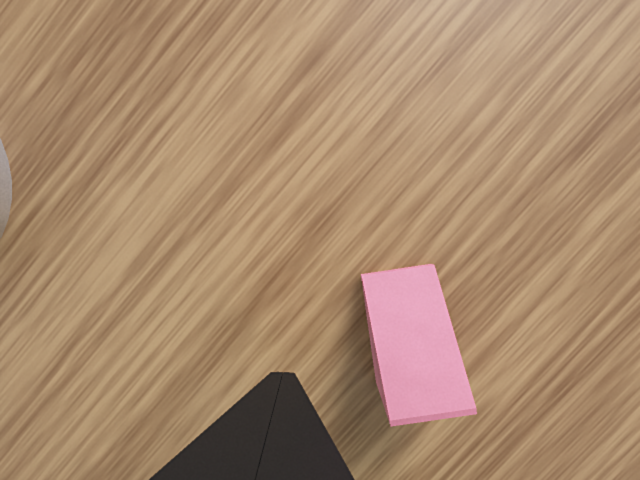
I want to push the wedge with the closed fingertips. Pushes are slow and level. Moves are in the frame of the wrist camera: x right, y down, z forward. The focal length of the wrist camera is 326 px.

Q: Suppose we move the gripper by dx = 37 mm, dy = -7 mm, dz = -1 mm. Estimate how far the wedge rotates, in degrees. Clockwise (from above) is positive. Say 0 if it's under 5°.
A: 0
